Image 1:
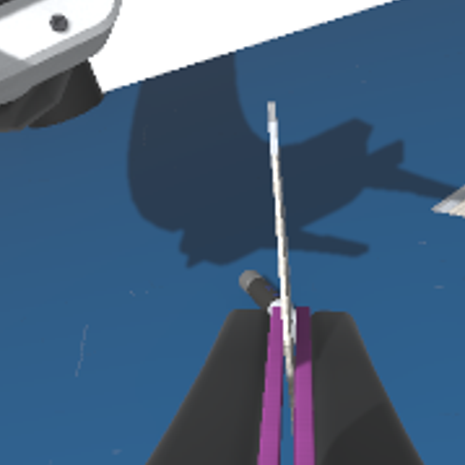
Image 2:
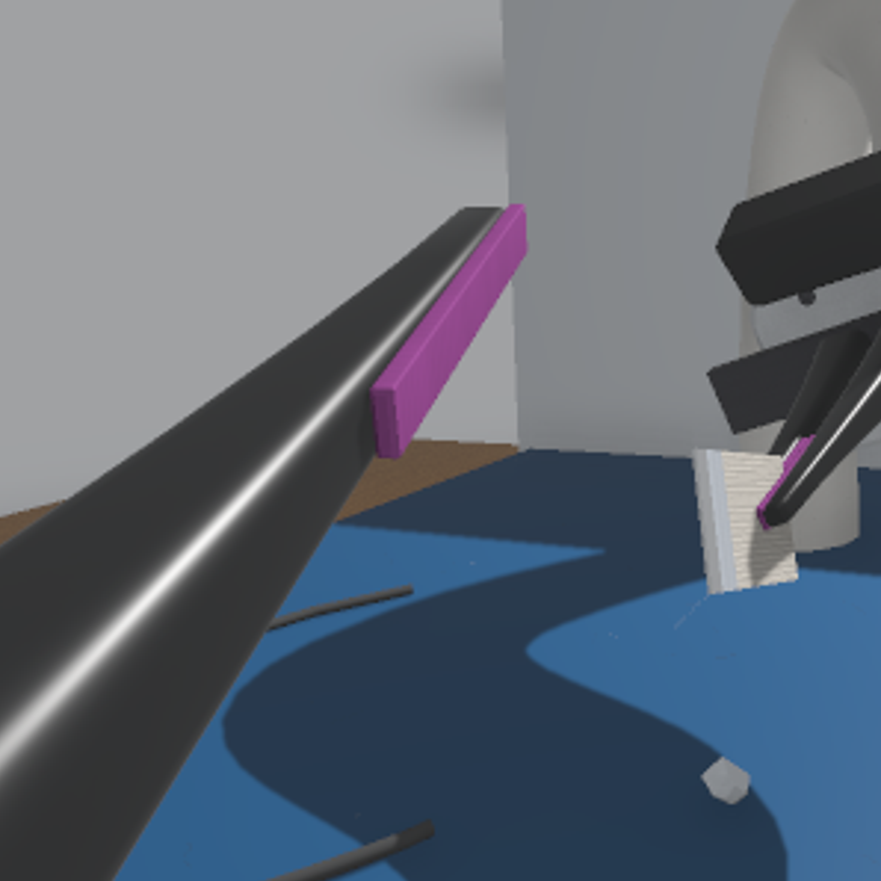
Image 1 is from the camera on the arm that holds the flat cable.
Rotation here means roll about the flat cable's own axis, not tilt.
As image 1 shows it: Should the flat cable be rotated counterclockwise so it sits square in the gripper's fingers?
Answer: No

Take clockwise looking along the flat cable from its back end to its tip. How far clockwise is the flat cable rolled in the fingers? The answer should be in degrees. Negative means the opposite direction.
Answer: -5

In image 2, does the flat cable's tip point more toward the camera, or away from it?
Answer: Toward

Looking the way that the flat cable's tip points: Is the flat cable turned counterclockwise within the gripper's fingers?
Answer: Yes

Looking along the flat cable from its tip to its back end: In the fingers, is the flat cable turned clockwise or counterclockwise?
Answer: Clockwise
